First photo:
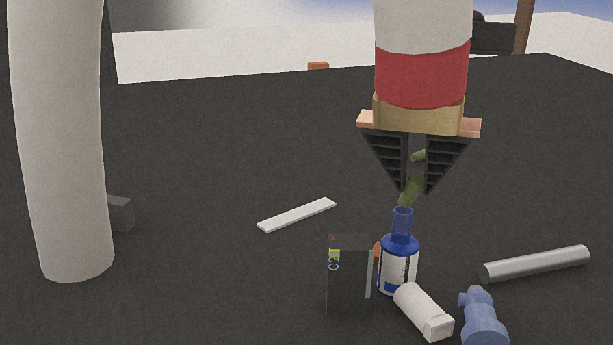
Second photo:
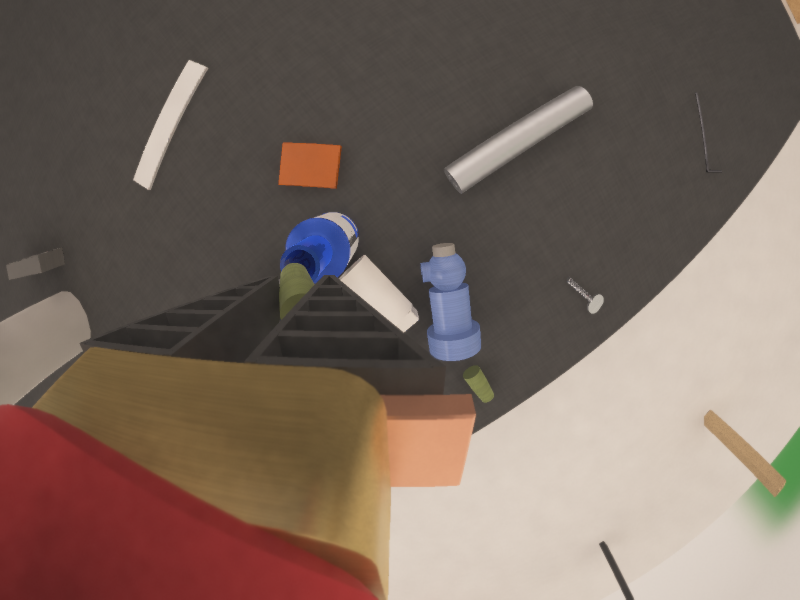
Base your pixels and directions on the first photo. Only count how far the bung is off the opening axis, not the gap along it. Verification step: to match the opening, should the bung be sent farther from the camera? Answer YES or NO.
YES

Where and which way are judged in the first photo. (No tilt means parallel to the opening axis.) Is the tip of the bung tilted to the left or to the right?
The tip is tilted to the left.

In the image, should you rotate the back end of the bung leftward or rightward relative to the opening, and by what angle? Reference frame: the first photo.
Leftward, 18.3°

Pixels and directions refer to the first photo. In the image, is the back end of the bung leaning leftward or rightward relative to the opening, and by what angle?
Rightward, 18.3°

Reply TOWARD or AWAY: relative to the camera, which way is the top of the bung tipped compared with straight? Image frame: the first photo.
TOWARD
